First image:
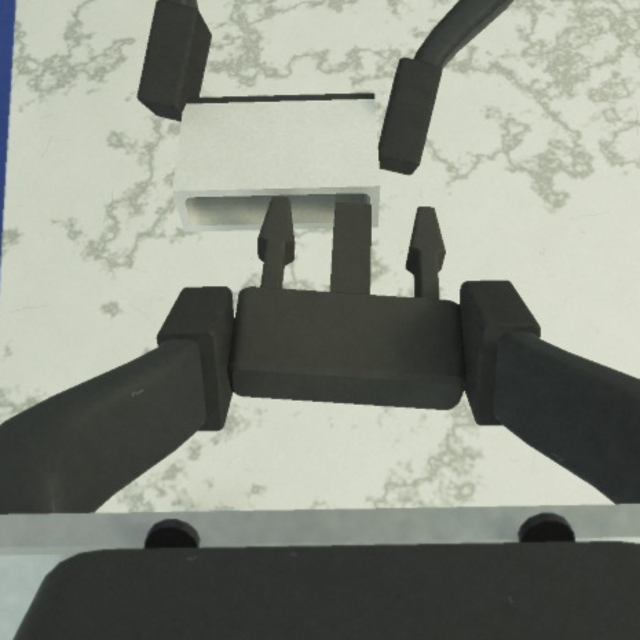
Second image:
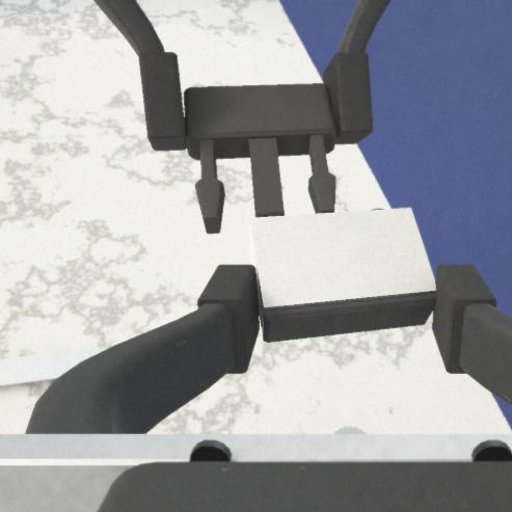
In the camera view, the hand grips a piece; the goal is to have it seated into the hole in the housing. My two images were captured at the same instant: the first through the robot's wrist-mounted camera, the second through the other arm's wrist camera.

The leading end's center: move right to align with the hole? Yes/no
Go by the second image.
yes

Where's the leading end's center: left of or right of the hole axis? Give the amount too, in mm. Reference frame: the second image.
left, 14.9 mm

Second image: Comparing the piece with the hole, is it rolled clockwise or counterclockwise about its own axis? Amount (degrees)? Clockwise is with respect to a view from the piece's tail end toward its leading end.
clockwise, 4°

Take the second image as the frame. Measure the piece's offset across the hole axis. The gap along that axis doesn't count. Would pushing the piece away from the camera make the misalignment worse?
No

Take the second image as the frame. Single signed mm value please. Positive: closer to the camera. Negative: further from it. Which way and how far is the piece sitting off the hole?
4.2

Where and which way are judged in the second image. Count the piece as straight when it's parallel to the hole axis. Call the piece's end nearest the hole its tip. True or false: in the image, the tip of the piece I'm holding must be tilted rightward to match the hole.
True

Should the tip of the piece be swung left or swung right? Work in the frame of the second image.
It should be swung right.

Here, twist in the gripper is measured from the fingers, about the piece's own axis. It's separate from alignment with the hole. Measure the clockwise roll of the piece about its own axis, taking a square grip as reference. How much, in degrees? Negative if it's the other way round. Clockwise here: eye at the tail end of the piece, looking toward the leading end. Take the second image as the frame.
4

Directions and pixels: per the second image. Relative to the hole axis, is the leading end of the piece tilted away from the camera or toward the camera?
away

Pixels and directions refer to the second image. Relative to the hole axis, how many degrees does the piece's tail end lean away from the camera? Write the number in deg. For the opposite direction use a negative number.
-4
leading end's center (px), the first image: (352, 215)
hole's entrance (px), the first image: (278, 209)
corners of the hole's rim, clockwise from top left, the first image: (183, 197), (370, 192), (369, 221), (191, 225)
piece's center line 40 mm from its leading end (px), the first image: (346, 375)
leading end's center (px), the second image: (270, 222)
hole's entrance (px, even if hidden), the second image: (329, 228)
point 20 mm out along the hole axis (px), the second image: (316, 171)
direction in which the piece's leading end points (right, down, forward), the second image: [0.13, 0.91, -0.40]
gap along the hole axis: 2.7 mm
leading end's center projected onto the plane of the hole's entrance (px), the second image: (271, 230)
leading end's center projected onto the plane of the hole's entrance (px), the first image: (351, 205)

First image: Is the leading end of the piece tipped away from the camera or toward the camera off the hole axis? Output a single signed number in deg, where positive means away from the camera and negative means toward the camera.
5

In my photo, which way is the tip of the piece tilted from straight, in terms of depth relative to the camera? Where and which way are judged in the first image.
Away from the camera
